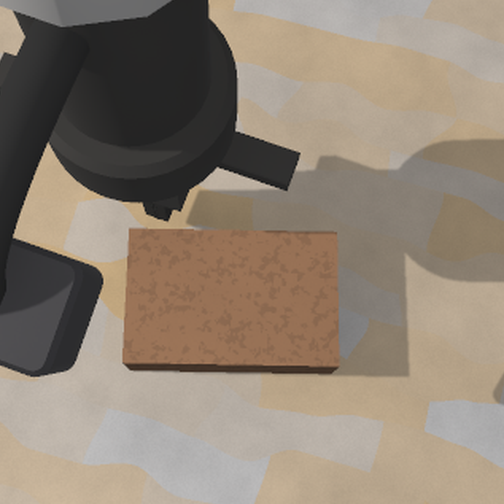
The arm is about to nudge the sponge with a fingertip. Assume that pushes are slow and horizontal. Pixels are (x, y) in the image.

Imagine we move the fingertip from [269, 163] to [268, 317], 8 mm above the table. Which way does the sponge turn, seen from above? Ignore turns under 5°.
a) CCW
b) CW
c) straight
b
